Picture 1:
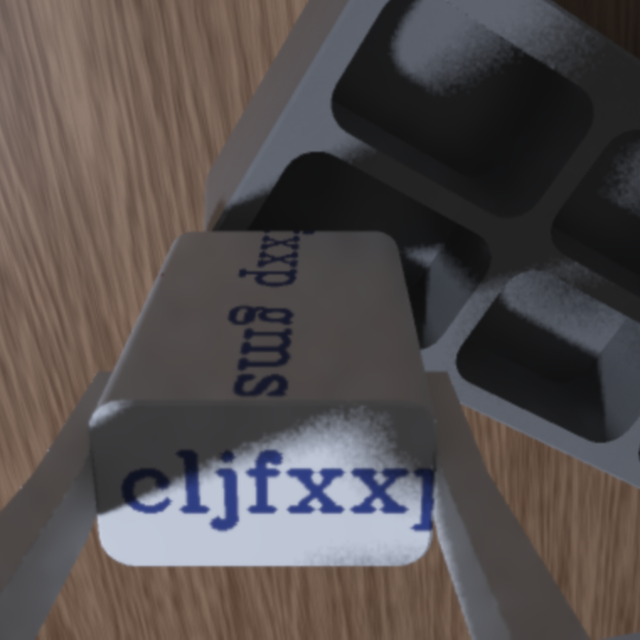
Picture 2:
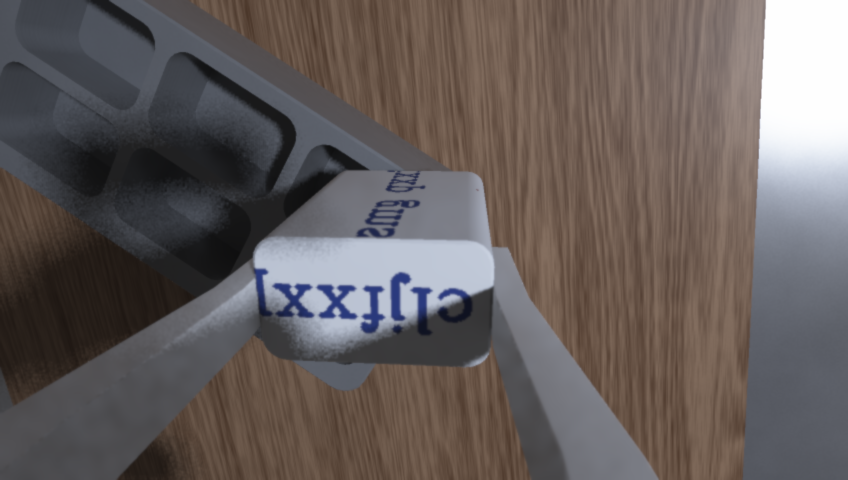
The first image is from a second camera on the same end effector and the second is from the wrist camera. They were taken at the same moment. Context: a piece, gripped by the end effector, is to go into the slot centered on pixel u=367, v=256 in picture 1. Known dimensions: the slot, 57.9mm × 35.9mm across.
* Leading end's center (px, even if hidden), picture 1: (285, 291)
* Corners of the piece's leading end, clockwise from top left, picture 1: (171, 232), (396, 232), (392, 347), (179, 347)
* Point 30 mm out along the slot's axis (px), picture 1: (390, 317)
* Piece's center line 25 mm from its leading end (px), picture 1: (279, 341)
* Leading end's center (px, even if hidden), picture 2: (408, 212)
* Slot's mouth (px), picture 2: (359, 217)
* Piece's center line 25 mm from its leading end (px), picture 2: (399, 234)
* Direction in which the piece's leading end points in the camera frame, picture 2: [0.08, -0.31, 0.95]
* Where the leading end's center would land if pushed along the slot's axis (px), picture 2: (412, 208)
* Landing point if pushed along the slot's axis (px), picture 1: (282, 277)
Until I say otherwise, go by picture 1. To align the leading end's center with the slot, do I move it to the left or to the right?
Right
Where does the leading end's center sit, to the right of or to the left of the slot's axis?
Left
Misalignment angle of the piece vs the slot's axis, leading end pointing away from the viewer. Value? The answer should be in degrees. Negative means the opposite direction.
+5
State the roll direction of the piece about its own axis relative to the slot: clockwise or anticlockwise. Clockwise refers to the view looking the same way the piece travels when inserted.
Anticlockwise
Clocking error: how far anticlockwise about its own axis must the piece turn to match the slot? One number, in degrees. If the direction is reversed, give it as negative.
-31
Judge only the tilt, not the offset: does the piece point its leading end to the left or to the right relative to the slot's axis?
Right
